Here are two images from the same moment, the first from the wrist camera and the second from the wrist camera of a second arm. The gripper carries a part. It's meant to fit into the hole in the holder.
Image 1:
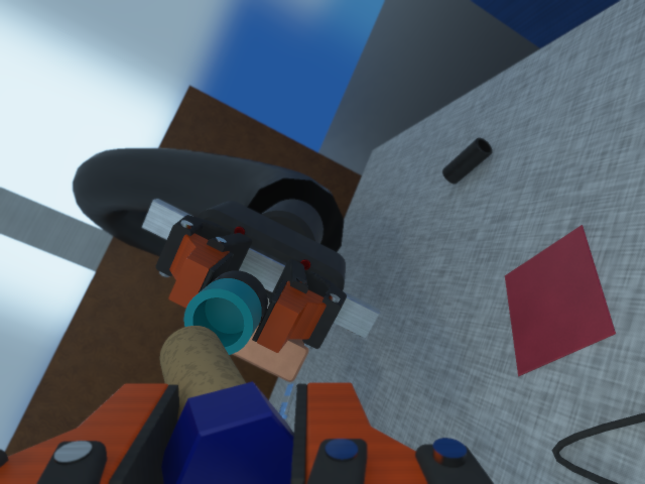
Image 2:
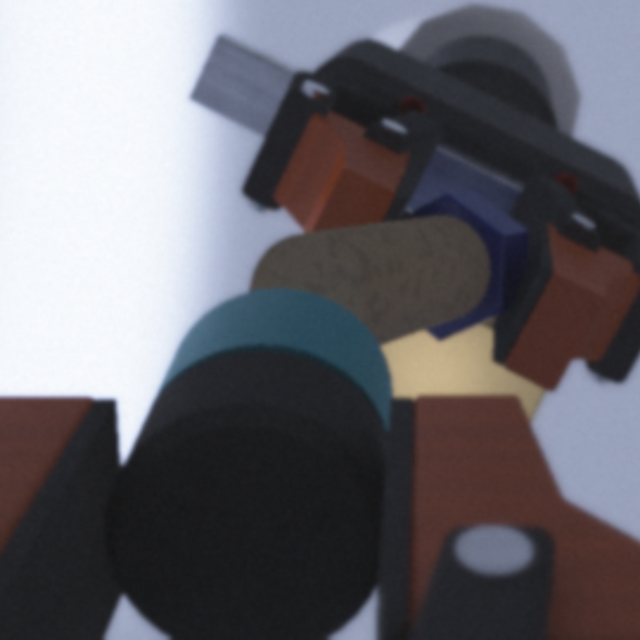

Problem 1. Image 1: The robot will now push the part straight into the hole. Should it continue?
Not yet. Tilt the part's tail end 29.2° to the left, pivoting on its tip. Then push it straight in.
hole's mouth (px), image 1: (218, 322)
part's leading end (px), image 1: (191, 354)
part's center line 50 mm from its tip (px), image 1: (236, 464)
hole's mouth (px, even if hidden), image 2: (280, 394)
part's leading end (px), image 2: (305, 300)
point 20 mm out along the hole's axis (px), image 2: (299, 311)
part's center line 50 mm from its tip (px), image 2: (460, 262)
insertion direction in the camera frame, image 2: [0.02, 0.19, -0.98]
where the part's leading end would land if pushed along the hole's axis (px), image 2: (283, 396)
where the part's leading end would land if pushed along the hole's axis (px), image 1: (219, 322)
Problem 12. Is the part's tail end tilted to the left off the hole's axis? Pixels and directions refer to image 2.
no
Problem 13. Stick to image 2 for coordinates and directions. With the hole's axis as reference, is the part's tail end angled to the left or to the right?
right
